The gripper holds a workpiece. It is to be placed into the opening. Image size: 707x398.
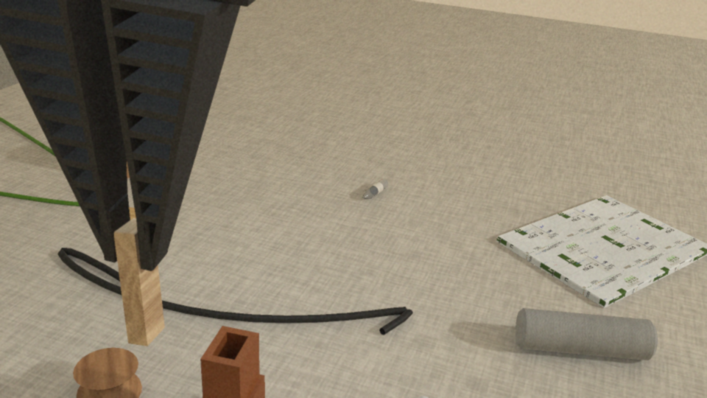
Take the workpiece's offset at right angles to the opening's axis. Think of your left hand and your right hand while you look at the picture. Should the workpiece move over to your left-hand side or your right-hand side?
It should move over to the right-hand side.
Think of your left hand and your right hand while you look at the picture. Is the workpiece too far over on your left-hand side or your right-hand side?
It's too far over on the left-hand side.
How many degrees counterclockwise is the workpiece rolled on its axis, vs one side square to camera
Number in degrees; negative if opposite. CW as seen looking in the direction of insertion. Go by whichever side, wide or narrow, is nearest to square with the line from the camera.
-32
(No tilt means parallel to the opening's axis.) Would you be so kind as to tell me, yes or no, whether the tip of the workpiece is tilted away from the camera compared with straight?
No
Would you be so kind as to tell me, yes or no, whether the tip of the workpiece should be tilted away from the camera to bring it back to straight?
Yes
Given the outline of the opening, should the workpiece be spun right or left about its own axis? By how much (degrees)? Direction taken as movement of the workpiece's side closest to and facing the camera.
0°
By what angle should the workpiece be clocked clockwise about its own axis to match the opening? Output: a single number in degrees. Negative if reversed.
0
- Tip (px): x=146, y=336
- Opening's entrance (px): x=230, y=345
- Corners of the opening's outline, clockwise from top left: x=226, y=332, x=248, y=336, x=234, y=359, x=211, y=355
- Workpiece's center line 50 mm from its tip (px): x=134, y=231
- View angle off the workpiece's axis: 60°
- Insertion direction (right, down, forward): [-0.05, 0.88, 0.47]
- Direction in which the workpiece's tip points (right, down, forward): [0.00, 0.93, 0.36]
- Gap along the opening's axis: 8.8 mm
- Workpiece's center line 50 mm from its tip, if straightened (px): x=136, y=238
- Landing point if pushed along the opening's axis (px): x=148, y=351
